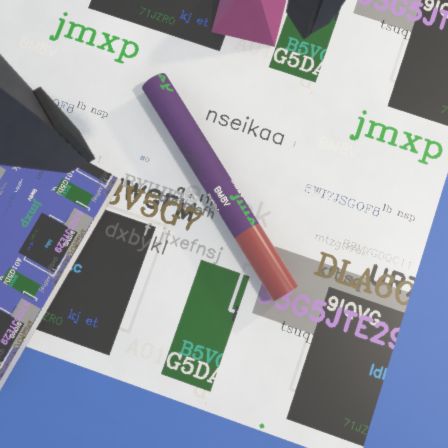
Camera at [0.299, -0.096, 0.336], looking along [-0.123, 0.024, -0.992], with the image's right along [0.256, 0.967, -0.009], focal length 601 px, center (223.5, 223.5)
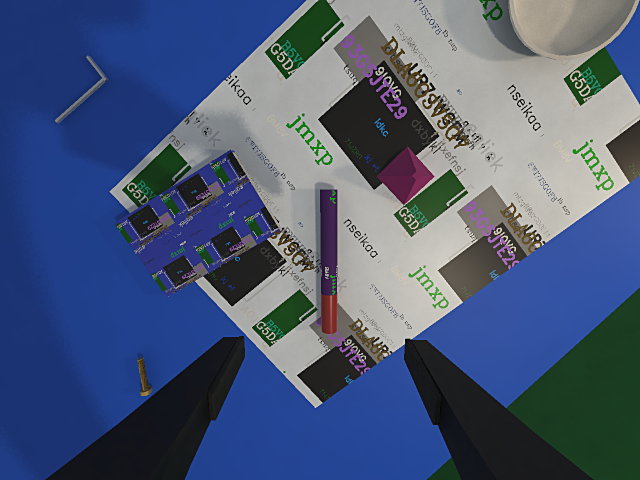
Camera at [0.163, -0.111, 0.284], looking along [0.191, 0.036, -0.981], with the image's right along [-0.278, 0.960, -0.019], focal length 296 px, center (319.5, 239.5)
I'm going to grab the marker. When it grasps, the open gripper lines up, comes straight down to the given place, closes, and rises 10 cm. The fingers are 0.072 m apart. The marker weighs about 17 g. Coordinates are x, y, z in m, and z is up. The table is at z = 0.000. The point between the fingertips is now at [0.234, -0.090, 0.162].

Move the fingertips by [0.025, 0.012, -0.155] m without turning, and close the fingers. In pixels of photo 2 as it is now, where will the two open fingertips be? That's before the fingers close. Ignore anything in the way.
[292, 286] and [365, 286]

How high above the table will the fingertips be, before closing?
0.008 m

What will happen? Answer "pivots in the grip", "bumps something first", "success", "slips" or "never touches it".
success

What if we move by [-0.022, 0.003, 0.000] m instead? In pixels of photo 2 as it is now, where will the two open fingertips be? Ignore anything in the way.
[263, 303] and [428, 305]

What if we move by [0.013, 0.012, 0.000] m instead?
[264, 377] and [420, 380]

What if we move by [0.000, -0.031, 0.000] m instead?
[179, 328] and [339, 330]

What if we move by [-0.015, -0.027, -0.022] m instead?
[213, 283] and [353, 284]
